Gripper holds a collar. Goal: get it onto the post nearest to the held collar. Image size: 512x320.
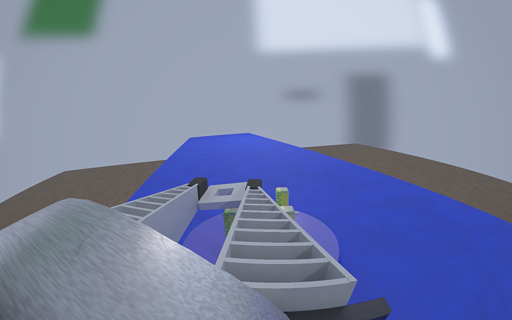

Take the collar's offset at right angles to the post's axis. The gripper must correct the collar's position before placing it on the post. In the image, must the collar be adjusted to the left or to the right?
To the right
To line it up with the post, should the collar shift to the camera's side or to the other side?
the other side
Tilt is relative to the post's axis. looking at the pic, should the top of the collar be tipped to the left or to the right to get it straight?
right
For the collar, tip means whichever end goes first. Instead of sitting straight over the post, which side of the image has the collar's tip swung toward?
Right
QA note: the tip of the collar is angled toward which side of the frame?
Right
